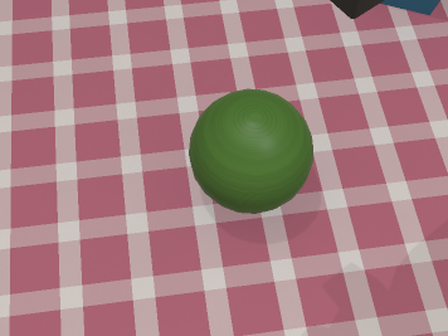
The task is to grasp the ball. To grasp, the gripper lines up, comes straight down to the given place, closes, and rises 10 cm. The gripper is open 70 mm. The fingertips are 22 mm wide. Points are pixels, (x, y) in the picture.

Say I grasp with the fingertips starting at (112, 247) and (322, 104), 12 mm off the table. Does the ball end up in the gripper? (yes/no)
yes
